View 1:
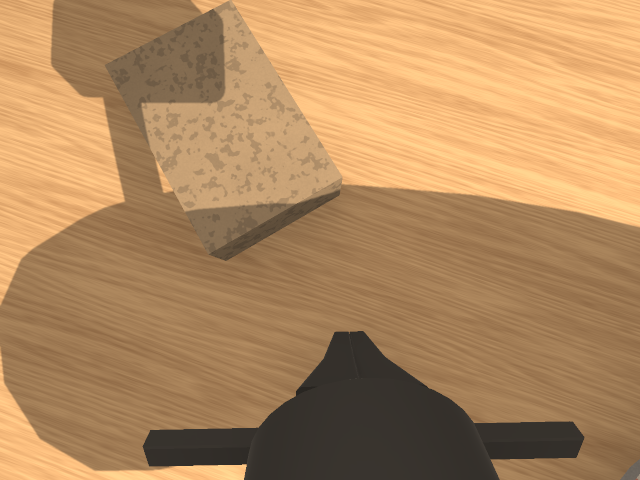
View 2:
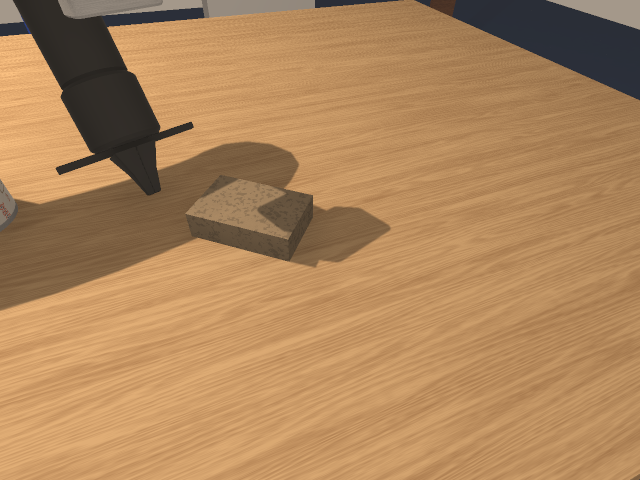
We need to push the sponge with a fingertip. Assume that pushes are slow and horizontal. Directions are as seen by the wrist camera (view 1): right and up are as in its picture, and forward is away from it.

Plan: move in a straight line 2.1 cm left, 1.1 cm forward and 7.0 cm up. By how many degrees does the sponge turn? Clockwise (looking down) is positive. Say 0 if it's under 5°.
-10
